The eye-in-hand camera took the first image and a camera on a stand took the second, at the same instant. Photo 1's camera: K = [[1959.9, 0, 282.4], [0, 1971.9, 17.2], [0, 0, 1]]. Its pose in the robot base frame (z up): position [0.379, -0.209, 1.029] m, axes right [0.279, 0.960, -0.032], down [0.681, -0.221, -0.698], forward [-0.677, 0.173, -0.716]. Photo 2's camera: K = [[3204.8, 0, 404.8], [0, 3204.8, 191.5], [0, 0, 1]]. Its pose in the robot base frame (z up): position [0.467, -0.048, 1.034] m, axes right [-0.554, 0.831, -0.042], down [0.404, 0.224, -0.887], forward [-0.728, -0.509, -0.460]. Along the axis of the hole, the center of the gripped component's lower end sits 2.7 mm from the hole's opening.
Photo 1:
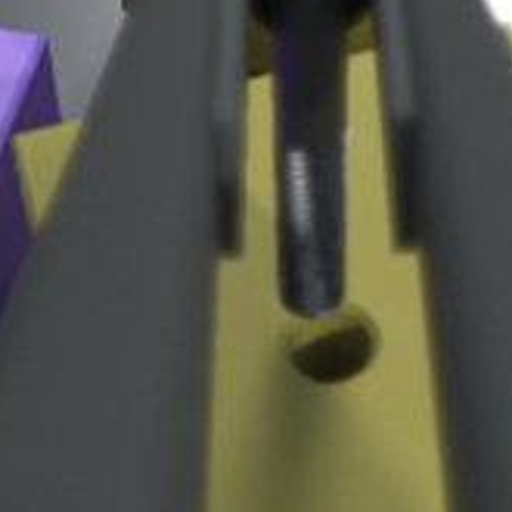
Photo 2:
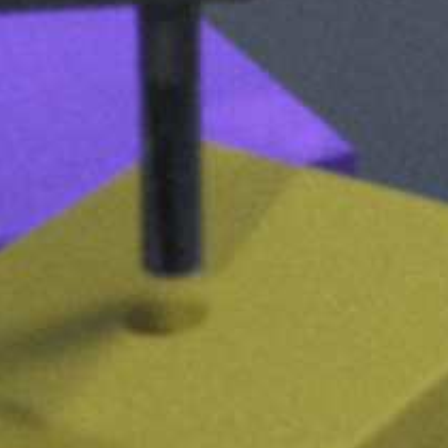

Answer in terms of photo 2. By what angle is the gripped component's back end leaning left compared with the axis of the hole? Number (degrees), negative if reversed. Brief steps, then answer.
Tip at (172, 266)
20 mm back along its center line: (168, 26)
If it were straight, that would be at (151, 29)
The difference has a component of 17.3 px right
At about 13.52 px/mm, that's 17.3 / 13.52 = 1.3 mm
Its back end leans asin(1.3 / 20) = 4° that way, so its tip points left
Answer: -4
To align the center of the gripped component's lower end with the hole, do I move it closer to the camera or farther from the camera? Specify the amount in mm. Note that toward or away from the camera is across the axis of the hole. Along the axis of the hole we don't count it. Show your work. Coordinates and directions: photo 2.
Photo 2: tip at (172, 266), hole at (161, 312)
Photo 1: tip at (311, 293), hole at (329, 342)
Let g be the gap along the axis, d the offset away from photo 2's camera, and s the offset to the right in photo 2
s ≈ 1.1 mm
In photo 2 it looks 3.5 mm out along the axis: 0.87 g + 0.49 d = 3.5
In photo 1 it looks -1.2 mm across the axis (right is positive): -0.83 d + 0.56 s = -1.2
Solving: g = 2.8 mm, d = 2.2 mm
Answer: 2.2 mm closer
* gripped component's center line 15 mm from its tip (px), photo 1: (310, 143)
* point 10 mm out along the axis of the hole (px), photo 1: (327, 254)
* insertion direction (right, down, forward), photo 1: [0.03, 0.70, 0.72]
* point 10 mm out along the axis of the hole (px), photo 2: (150, 196)
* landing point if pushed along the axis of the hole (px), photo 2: (174, 297)
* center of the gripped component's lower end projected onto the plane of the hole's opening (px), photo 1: (312, 316)
